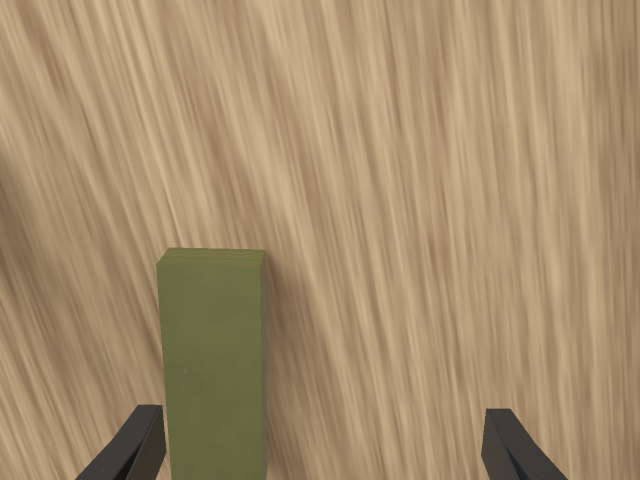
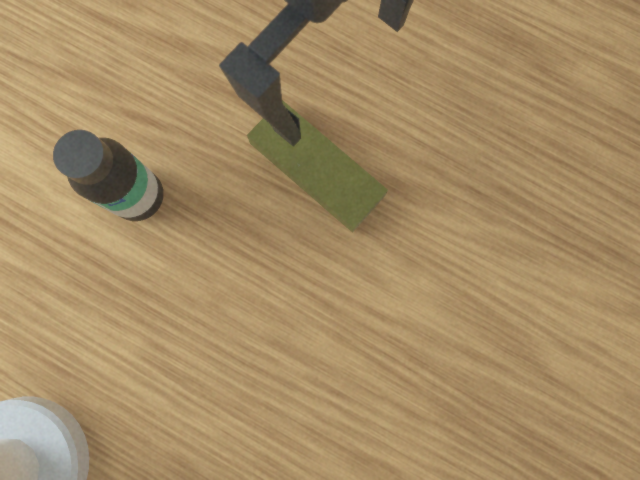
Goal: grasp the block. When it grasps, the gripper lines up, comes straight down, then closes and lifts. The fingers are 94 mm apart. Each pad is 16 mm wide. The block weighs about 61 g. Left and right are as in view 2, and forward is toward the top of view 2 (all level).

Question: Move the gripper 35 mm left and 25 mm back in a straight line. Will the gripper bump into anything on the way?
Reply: No
